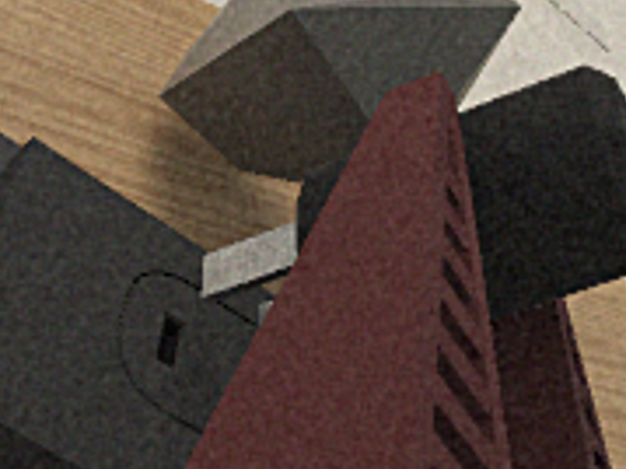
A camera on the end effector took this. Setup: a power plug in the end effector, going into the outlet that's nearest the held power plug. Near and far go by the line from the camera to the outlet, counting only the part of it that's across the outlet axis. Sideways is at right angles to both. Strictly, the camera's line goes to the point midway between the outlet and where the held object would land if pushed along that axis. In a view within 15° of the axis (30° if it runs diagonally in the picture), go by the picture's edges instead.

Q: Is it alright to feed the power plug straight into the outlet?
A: Not yet. Tilt the power plug's rear end 18° toward the top of the picture and 8° nearer to the camera, pivoting on its leading end. Twist it 11° clockwise, as seen from its rear end. Move the power plug 4.3 mm toward the bottom of the picture and 7.4 mm nearer to the camera. Then guide it straight in.

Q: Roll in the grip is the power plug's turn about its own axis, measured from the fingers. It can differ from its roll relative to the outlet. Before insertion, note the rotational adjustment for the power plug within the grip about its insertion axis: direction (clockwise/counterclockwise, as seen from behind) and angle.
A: Clockwise, 11°

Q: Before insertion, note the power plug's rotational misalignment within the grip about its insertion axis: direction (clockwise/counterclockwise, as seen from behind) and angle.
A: Counterclockwise, 11°

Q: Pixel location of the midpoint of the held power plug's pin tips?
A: (232, 305)

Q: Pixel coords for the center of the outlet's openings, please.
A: (212, 365)

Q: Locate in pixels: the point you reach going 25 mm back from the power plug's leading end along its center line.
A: (408, 243)

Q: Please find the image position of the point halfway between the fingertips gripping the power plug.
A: (475, 183)

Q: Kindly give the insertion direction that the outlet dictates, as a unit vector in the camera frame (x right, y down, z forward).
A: [-0.67, 0.54, 0.50]

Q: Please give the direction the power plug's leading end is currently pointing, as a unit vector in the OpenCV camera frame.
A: [-0.88, 0.32, 0.35]

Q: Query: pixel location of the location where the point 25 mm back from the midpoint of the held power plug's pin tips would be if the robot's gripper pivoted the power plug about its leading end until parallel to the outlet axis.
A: (364, 195)

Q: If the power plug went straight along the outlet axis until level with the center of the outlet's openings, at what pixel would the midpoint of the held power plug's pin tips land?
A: (220, 315)
